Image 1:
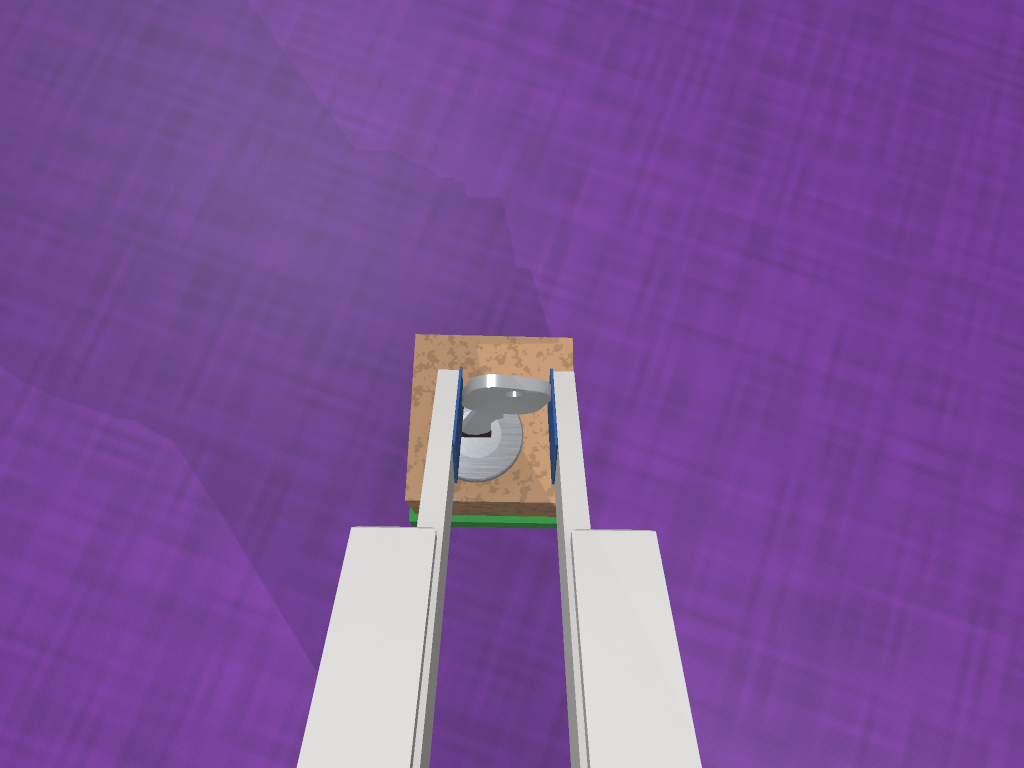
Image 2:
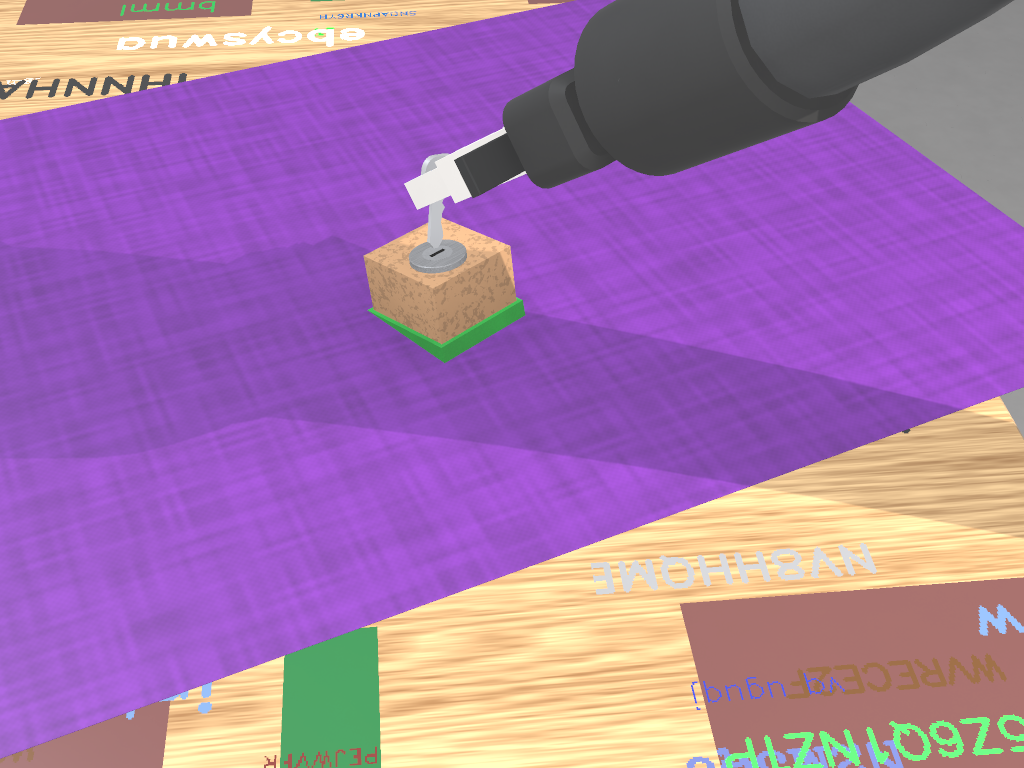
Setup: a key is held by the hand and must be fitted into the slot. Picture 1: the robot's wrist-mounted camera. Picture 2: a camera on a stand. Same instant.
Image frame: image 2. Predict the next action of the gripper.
Swing the key's back end 12 degrees left and 9 degrees toward the camera, pivoting on its leading end. Move the key 0.8 mm right and 0.9 mm away from the camera. Then guide it straight in.
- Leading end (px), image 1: [472, 431]
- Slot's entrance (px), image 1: [476, 433]
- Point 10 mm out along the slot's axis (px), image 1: [475, 424]
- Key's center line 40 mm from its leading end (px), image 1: [513, 387]
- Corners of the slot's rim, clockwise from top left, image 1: [461, 429], [491, 430], [491, 437], [461, 437]
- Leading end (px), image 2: [434, 247]
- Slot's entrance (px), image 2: [437, 252]
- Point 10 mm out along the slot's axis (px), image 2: [434, 233]
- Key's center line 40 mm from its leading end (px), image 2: [440, 161]
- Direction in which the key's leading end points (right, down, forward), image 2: [-0.08, 0.91, 0.41]
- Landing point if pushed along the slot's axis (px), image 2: [435, 254]
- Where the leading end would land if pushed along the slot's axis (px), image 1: [472, 434]
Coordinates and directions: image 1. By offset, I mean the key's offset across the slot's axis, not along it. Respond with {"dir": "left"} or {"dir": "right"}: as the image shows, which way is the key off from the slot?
{"dir": "left"}
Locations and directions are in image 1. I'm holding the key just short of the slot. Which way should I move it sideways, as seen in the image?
Right.
